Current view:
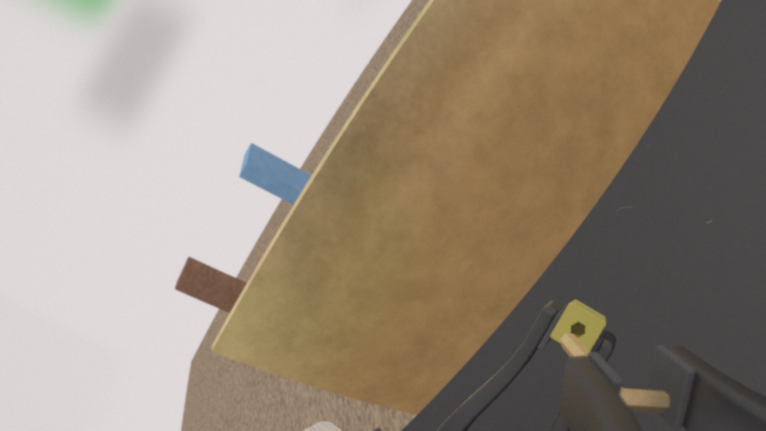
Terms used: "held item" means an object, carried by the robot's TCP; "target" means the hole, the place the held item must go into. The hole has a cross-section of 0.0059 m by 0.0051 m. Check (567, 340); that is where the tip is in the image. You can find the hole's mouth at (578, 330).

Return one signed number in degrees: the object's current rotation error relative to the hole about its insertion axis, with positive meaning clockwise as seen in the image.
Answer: -16.4
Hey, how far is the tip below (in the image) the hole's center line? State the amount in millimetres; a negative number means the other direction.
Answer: +0.3
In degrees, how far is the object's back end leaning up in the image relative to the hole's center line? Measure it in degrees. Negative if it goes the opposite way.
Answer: -13.8
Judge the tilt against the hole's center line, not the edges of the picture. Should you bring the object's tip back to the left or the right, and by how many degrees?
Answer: The right, 22.4°
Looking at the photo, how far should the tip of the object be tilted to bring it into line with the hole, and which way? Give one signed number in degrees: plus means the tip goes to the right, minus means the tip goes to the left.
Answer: 22.4°
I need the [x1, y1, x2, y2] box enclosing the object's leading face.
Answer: [560, 332, 574, 347]
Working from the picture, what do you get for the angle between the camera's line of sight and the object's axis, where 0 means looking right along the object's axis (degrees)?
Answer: 28.0°
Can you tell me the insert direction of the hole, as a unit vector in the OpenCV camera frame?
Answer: [0.48, 0.14, 0.86]
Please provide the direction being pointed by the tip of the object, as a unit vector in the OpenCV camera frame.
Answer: [0.10, -0.08, 0.99]
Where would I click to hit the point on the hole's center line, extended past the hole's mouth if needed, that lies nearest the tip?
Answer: (573, 339)
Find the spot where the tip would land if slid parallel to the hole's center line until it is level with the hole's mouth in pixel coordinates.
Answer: (573, 331)
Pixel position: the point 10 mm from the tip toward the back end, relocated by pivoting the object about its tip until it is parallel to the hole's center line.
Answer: (564, 344)
